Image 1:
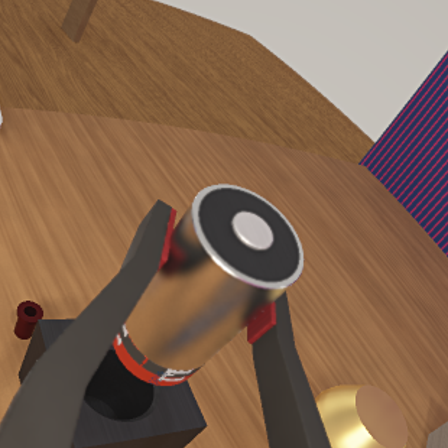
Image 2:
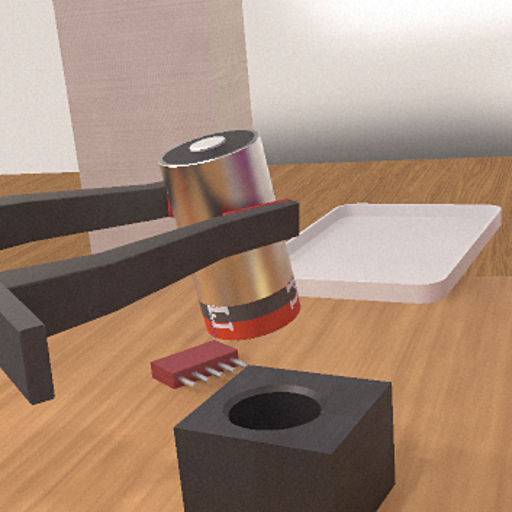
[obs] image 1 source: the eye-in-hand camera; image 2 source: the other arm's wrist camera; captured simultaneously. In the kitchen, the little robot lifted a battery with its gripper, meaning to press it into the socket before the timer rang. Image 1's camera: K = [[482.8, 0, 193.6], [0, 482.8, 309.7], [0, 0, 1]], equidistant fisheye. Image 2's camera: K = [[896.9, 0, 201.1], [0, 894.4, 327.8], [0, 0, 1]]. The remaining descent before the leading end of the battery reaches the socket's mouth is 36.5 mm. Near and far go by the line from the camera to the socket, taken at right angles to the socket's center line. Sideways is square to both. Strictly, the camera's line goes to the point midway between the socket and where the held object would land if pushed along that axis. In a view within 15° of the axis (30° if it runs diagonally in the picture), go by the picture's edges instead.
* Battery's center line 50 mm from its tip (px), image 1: (230, 257)
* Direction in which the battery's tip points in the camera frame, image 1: [-0.44, 0.50, 0.75]
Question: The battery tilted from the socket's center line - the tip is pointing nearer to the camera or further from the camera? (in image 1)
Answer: Further
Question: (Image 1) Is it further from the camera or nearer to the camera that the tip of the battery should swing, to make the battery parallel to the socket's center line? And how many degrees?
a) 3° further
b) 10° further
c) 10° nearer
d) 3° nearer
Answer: c
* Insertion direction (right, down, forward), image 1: [-0.46, 0.62, 0.63]
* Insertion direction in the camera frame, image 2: [0.11, 0.93, 0.34]
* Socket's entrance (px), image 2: (273, 406)
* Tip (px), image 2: (253, 317)
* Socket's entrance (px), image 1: (118, 380)
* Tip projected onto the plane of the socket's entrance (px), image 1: (120, 394)
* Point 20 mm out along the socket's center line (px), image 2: (269, 355)
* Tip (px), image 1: (157, 341)
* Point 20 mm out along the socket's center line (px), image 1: (136, 353)
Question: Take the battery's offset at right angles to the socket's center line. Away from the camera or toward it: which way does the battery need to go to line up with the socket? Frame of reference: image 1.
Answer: away
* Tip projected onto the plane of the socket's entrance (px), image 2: (262, 413)
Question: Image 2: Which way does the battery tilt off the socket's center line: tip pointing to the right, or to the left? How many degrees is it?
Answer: Right, 9°
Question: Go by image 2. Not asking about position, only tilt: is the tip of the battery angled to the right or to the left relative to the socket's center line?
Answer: Right
